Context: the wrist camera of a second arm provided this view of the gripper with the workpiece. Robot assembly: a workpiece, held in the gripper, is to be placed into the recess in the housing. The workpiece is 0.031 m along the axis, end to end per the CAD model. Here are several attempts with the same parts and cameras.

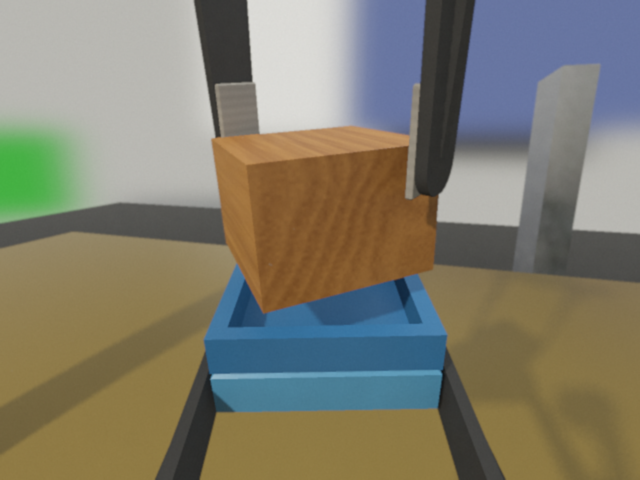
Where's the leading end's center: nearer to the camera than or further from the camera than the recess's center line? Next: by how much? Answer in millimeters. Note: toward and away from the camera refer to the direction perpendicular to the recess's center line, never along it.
nearer, 2 mm
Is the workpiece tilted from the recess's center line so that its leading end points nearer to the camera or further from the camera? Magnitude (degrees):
nearer, 1 degree

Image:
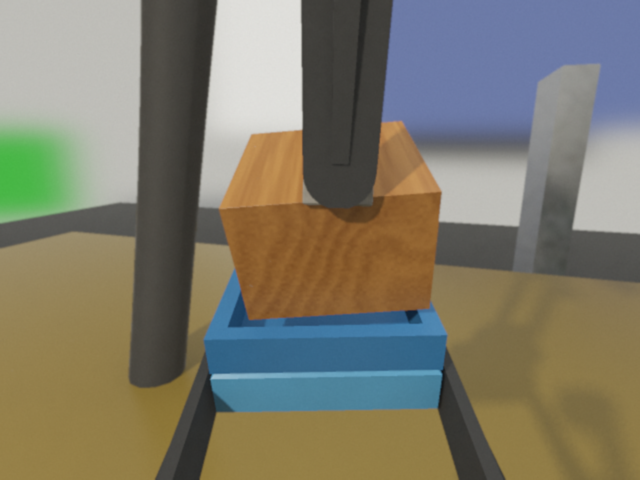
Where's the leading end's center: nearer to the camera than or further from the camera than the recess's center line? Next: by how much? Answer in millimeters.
0 mm
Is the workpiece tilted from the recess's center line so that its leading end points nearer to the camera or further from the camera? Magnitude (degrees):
further, 11 degrees

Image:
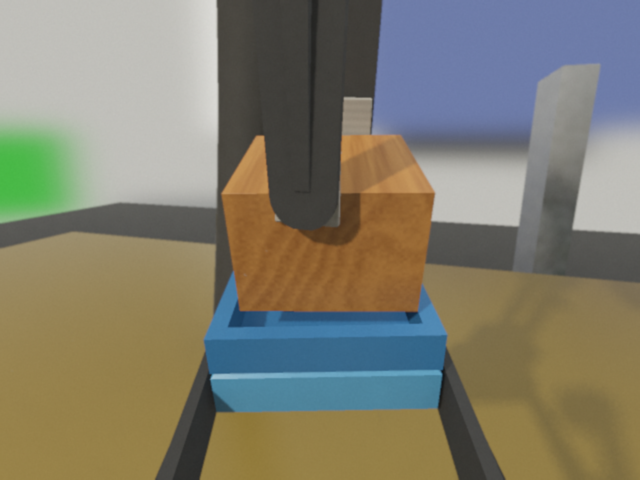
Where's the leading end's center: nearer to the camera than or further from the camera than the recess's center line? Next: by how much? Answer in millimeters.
further, 2 mm
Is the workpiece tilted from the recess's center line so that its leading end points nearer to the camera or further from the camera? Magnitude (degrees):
further, 7 degrees

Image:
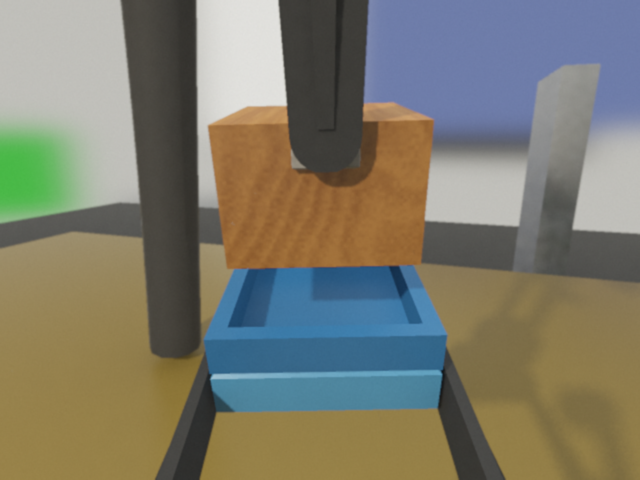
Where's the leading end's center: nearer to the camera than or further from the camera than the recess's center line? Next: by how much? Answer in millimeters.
0 mm
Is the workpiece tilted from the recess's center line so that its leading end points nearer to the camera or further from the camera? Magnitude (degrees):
0 degrees

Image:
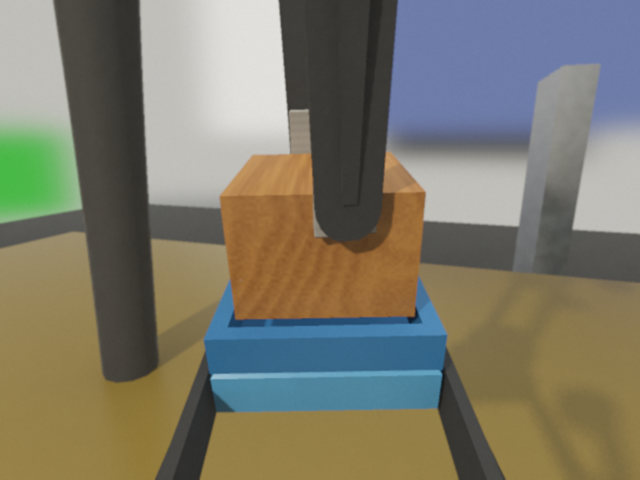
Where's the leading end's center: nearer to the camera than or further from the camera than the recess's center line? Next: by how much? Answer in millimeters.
further, 1 mm
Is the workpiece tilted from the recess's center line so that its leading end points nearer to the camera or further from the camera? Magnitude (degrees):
0 degrees

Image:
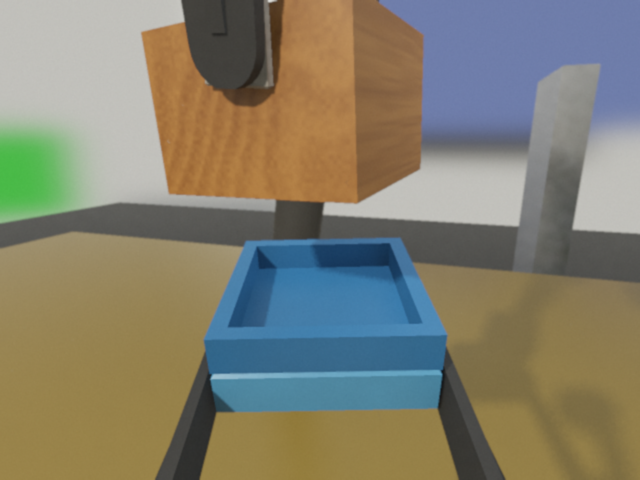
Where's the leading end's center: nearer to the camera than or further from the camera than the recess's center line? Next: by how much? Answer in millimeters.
nearer, 9 mm
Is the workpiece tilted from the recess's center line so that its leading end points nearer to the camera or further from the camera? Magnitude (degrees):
nearer, 7 degrees

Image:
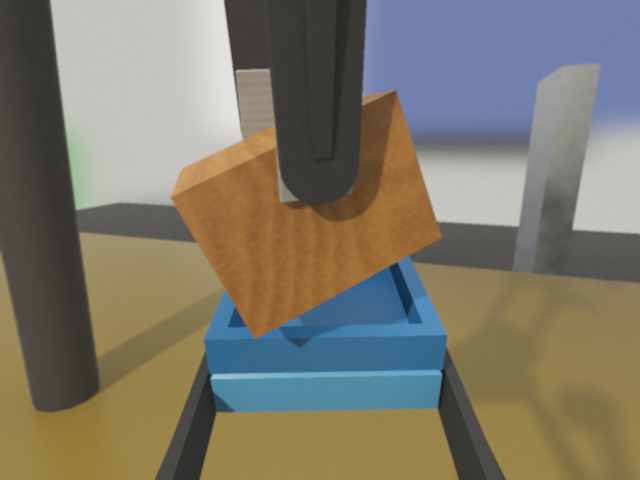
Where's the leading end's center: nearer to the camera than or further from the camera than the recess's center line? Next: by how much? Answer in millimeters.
nearer, 10 mm
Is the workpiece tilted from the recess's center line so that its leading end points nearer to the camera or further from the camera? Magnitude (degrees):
0 degrees

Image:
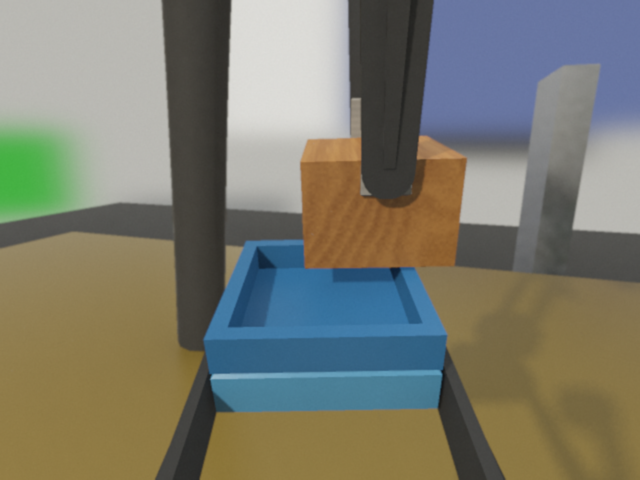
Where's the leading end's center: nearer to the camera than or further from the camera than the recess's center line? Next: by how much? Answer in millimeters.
further, 24 mm
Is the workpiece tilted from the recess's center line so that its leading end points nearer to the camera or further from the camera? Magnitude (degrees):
nearer, 1 degree
